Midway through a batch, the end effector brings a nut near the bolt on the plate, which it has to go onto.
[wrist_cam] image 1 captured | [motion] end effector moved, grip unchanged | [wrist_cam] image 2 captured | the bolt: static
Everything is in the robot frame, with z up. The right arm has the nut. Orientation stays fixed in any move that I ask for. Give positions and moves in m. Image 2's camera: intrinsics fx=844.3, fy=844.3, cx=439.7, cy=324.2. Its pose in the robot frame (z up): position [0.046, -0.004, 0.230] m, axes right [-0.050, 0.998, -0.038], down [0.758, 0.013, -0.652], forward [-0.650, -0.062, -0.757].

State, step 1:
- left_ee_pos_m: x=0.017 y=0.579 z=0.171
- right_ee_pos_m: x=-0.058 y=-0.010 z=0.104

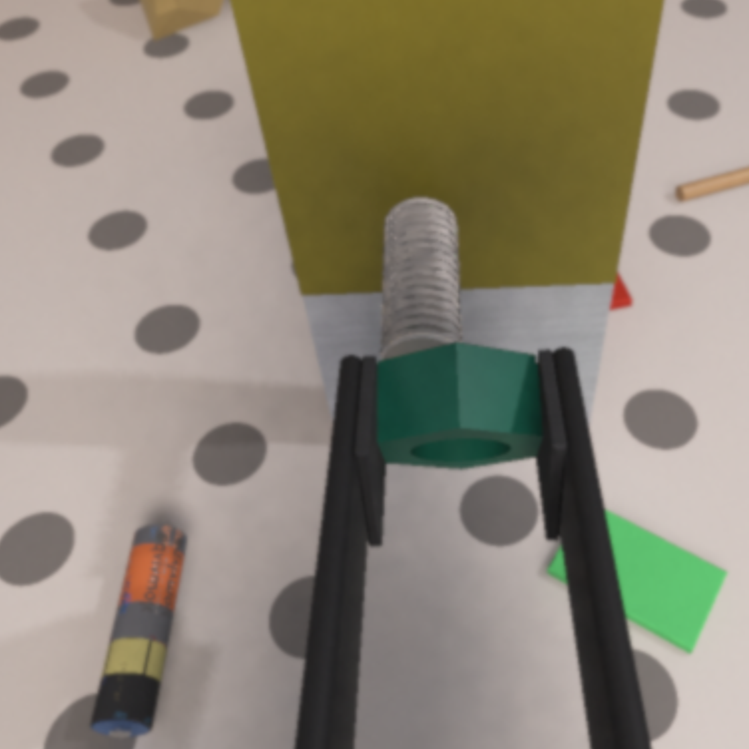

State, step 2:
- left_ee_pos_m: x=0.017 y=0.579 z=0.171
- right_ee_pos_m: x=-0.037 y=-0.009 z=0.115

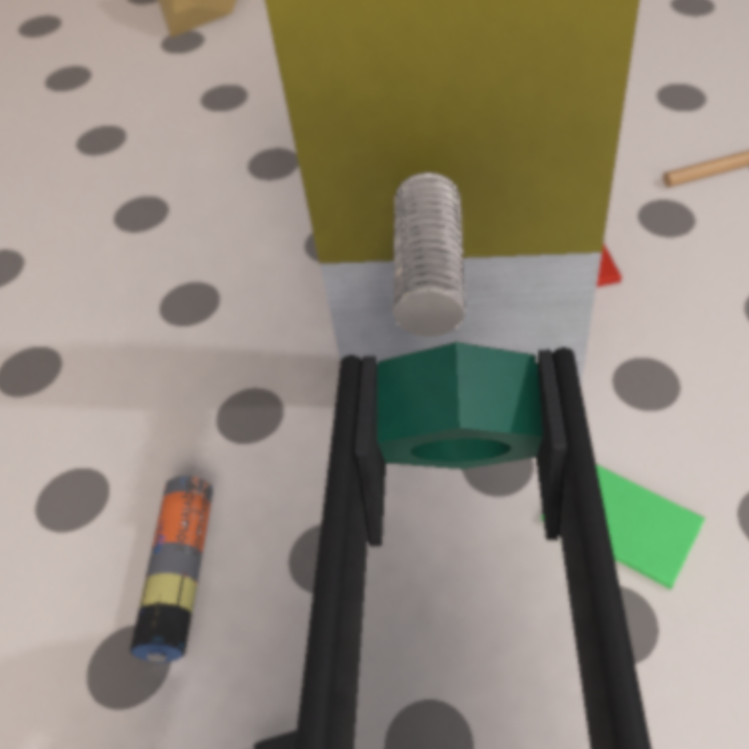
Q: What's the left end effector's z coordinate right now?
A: 0.171 m
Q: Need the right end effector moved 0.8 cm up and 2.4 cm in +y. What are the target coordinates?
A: x=-0.037 y=0.015 z=0.123
